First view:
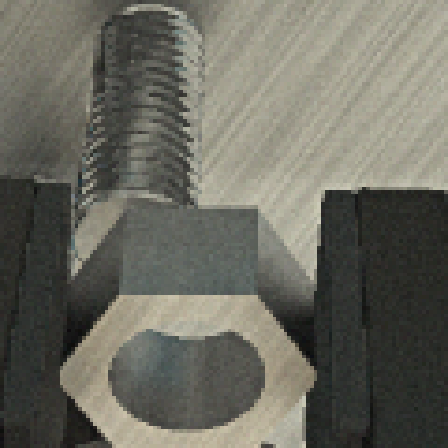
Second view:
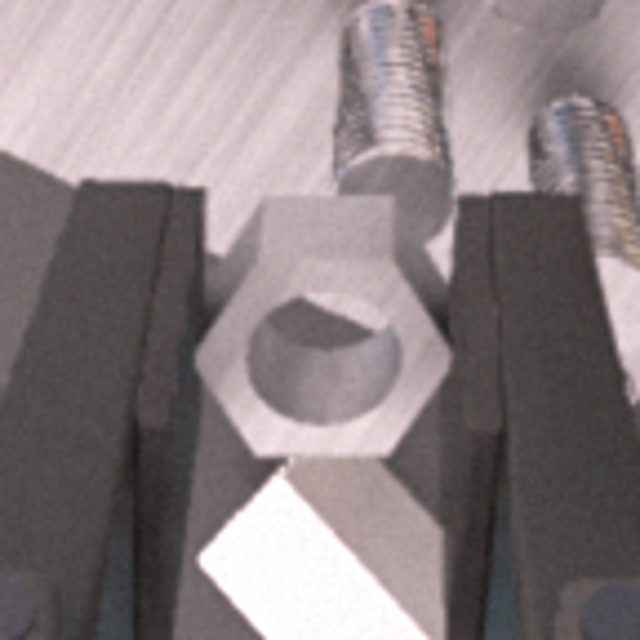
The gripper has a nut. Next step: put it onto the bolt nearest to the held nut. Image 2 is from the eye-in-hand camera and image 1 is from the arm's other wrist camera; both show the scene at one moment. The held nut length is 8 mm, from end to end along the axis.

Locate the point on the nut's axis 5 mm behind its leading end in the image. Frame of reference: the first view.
[189, 337]

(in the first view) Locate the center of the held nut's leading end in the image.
[192, 284]

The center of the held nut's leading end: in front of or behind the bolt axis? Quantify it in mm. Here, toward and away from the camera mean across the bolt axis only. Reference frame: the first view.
in front, 2.7 mm

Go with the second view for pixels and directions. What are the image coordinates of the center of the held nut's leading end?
[327, 287]

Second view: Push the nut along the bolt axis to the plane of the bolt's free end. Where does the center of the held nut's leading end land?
[330, 229]

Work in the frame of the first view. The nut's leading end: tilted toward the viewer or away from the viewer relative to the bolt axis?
toward

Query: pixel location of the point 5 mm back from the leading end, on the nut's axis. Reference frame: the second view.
[325, 328]

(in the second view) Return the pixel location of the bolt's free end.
[392, 202]

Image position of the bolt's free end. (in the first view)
[133, 241]

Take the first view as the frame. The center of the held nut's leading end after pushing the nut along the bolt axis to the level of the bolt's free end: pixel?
[195, 217]

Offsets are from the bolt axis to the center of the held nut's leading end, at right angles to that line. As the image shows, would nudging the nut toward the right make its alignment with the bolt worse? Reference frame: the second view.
No

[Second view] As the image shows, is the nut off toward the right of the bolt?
No
